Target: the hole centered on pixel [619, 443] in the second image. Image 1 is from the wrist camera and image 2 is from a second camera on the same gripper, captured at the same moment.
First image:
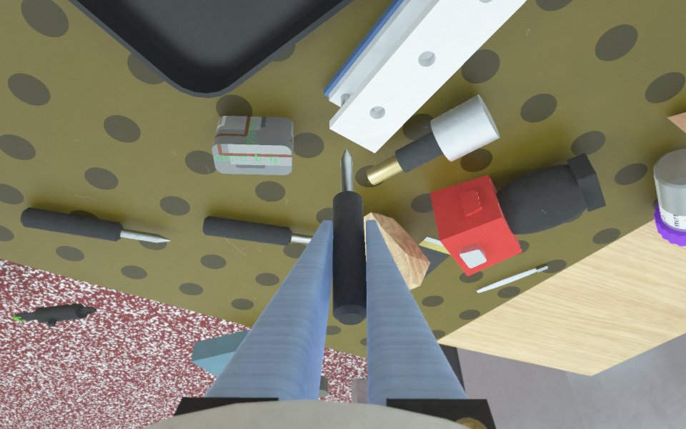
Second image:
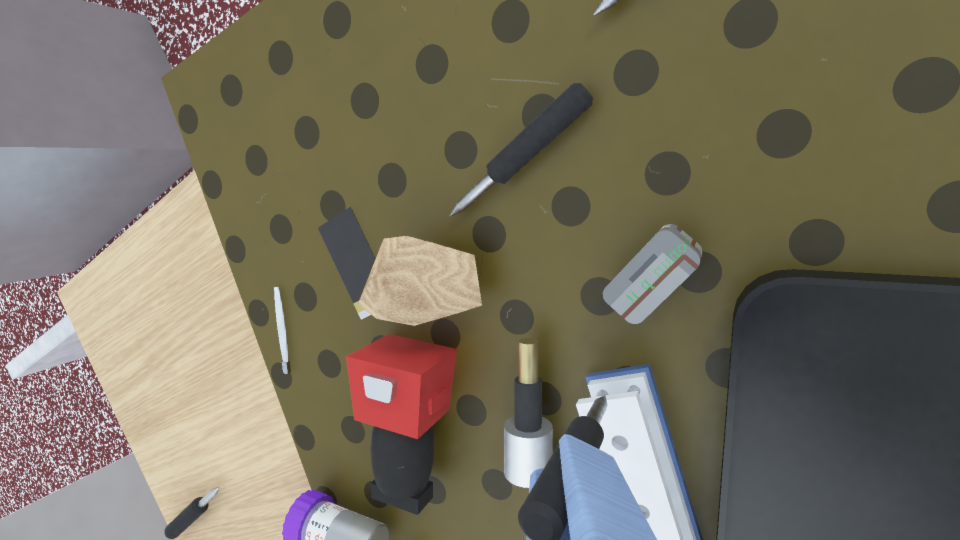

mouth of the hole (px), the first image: (377, 112)
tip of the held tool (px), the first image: (346, 149)
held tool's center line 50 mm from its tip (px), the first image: (348, 238)
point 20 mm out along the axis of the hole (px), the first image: (381, 143)
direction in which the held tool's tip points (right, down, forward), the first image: [-0.01, -0.76, 0.65]
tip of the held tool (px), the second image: (604, 396)
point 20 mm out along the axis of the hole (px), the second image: (610, 469)
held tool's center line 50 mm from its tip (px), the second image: (572, 460)
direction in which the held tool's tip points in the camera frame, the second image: [0.42, -0.18, 0.89]
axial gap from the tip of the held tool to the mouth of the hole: 0.34 cm
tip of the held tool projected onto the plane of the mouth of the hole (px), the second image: (606, 392)
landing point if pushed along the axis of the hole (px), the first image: (346, 144)
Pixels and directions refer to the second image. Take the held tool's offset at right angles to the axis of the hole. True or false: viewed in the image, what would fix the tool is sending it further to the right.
True
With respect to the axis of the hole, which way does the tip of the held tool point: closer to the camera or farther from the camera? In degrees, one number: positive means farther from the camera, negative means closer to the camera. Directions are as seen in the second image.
1
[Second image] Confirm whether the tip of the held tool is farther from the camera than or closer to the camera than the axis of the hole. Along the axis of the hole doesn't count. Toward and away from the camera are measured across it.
closer
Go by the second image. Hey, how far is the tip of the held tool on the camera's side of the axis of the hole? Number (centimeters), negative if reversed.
1.77
